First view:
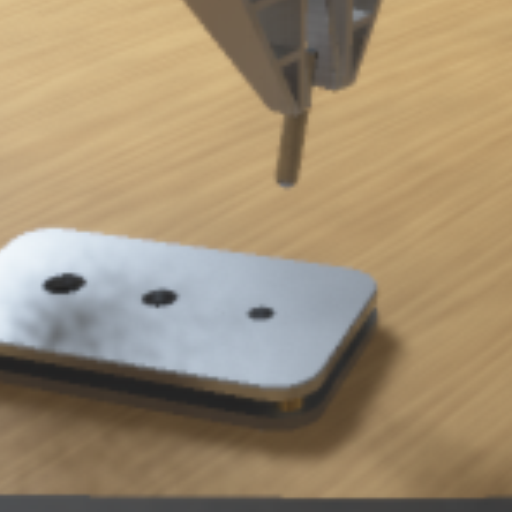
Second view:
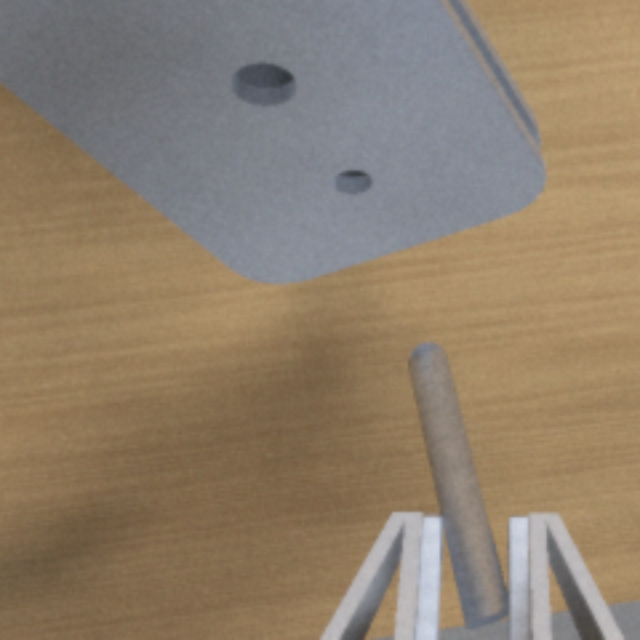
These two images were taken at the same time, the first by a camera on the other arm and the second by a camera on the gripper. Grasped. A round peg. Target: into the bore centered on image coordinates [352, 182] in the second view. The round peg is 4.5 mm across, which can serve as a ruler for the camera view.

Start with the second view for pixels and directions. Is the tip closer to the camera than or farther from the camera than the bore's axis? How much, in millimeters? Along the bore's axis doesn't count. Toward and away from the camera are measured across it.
0.9 mm closer

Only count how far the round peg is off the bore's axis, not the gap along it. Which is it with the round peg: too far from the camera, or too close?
Too close to the camera, 0.9 mm.

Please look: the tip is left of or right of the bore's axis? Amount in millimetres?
8.3 mm right

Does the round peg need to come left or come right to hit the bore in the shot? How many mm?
Left, 8.3 mm

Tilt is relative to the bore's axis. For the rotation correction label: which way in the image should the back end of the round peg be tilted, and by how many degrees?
Left, 11°

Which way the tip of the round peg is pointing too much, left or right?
It points too much to the left.
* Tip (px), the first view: x=285, y=187
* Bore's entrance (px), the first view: x=261, y=313
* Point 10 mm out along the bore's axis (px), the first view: x=258, y=266
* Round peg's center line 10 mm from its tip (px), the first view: x=292, y=137
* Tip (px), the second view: x=423, y=344
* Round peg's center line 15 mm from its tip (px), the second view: x=457, y=484
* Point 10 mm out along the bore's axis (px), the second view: x=351, y=249
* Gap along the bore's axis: 23.4 mm
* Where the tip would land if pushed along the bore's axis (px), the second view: x=415, y=175
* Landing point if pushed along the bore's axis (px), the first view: x=289, y=297
